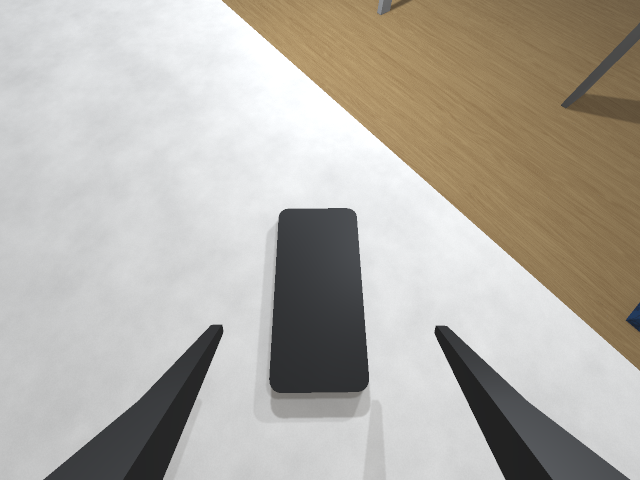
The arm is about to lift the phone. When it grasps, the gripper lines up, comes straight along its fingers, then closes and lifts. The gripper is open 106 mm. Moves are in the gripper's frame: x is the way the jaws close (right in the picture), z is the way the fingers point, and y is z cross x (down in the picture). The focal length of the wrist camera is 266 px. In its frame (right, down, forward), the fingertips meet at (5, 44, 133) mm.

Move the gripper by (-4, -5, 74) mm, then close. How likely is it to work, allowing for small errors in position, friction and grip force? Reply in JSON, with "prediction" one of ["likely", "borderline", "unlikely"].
{"prediction": "unlikely"}
